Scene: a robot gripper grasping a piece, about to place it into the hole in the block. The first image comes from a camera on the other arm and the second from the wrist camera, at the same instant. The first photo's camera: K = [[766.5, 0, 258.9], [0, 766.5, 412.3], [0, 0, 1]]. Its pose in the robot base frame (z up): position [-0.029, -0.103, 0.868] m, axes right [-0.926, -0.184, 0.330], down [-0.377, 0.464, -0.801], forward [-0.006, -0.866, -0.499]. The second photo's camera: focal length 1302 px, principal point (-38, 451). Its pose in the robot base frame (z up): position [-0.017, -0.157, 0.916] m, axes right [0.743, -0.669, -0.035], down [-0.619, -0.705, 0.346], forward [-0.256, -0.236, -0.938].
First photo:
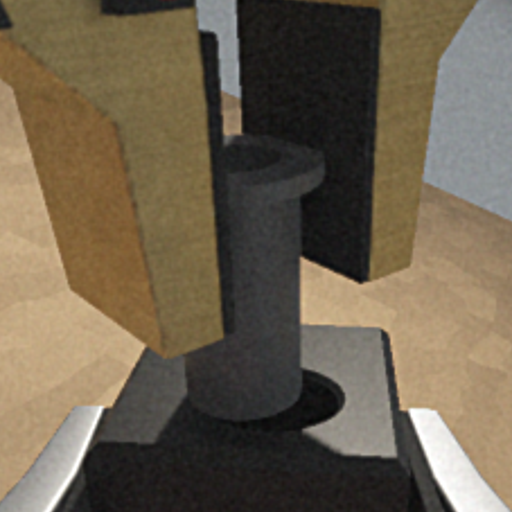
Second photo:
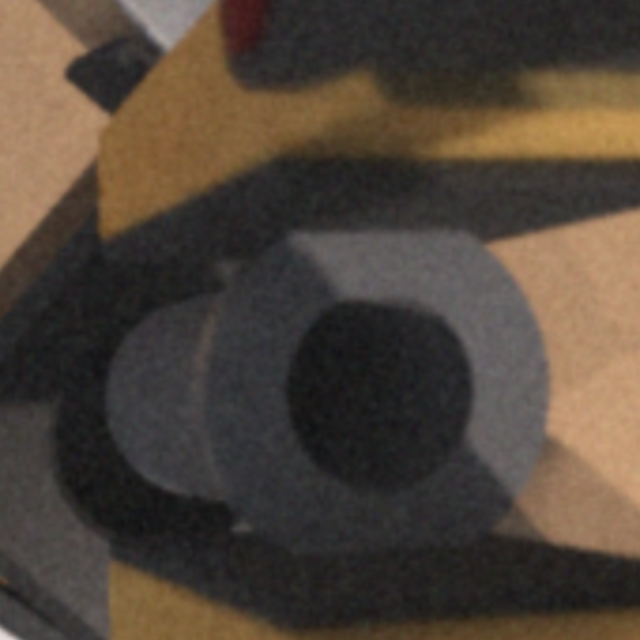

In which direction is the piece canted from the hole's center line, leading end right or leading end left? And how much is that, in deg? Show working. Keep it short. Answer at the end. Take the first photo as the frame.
Leading end at (244, 387)
20 mm back along its center line: (236, 240)
If it were straight, that would be at (244, 235)
The difference has a component of 8.0 px left
At about 8.59 px/mm, that's 8.0 / 8.59 = 0.9 mm
Its back end leans asin(0.9 / 20) = 3° that way, so its leading end points right
So: Right, 3 deg
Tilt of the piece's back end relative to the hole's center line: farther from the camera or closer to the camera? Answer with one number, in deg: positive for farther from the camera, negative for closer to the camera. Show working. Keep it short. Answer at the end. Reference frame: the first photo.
Leading end at (244, 387)
20 mm back along its center line: (236, 240)
If it were straight, that would be at (244, 235)
The difference has a component of 4.7 px closer to the camera
At about 2.36 px/mm, that's 4.7 / 2.36 = 2.0 mm
Its back end leans asin(2.0 / 20) = 6° that way, so its leading end points farther from the camera
So: -6
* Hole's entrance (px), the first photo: (271, 395)
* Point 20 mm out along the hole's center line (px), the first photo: (274, 244)
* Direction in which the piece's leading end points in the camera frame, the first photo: [0.04, 0.83, 0.56]
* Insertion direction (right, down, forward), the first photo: [-0.01, 0.88, 0.47]
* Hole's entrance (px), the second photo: (167, 433)
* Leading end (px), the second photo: (199, 397)
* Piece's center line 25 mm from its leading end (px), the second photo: (345, 393)
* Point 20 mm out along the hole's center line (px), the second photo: (282, 469)
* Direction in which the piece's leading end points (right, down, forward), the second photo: [-0.16, -0.03, 0.99]
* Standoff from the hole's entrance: 1.0 mm
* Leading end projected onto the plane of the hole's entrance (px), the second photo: (194, 396)
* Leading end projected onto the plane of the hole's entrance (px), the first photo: (244, 394)
